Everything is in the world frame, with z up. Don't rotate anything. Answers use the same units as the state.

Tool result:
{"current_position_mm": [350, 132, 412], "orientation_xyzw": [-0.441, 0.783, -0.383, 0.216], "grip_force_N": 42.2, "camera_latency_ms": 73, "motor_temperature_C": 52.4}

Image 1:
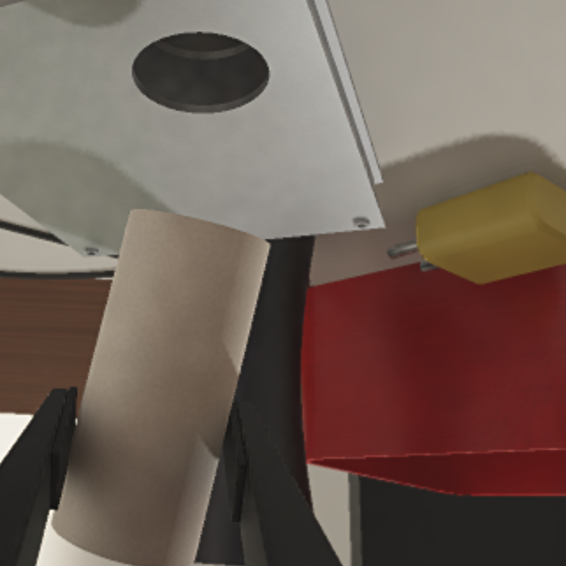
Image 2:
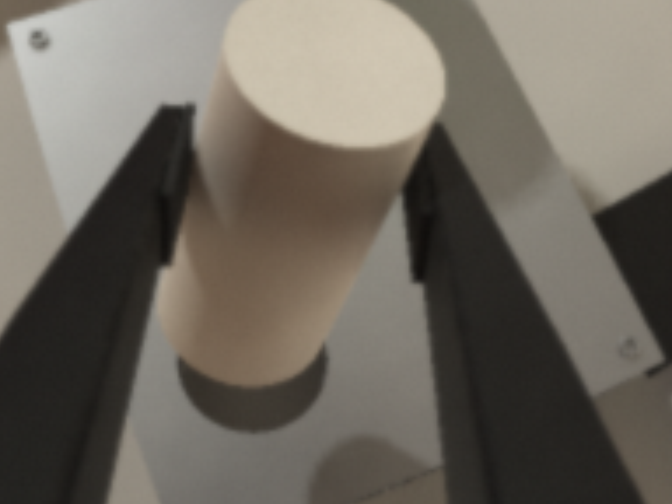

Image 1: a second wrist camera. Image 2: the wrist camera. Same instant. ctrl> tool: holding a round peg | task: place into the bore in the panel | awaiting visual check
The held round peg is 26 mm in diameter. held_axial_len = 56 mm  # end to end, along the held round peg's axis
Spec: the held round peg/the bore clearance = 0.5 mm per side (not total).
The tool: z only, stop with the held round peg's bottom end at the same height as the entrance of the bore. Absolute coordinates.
[350, 132, 380]

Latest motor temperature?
52.4 C

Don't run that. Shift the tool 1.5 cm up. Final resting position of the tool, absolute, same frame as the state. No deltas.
[350, 132, 427]
